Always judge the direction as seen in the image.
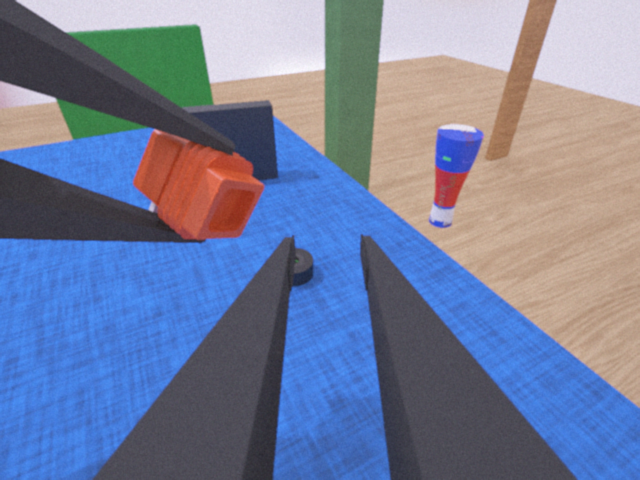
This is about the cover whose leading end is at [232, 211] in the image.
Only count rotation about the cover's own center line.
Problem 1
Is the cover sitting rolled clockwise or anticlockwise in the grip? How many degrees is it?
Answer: clockwise, 9°
